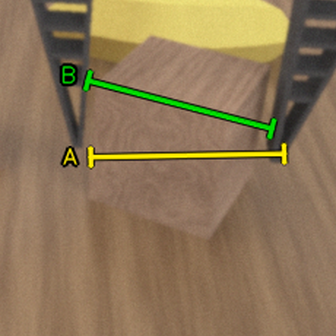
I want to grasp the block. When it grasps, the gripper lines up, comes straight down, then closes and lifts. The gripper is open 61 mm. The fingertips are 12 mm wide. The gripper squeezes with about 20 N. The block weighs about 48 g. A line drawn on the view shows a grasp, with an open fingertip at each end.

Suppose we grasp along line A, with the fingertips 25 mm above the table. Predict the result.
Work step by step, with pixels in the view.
Open fingertips: (90, 157) and (284, 153)
Way in: clear.
The fingers overlap it by 18 mm from their tips.
They meet a corner or a slope.
That's too steep for friction to hold.
Answer: It slips out as the fingers close.
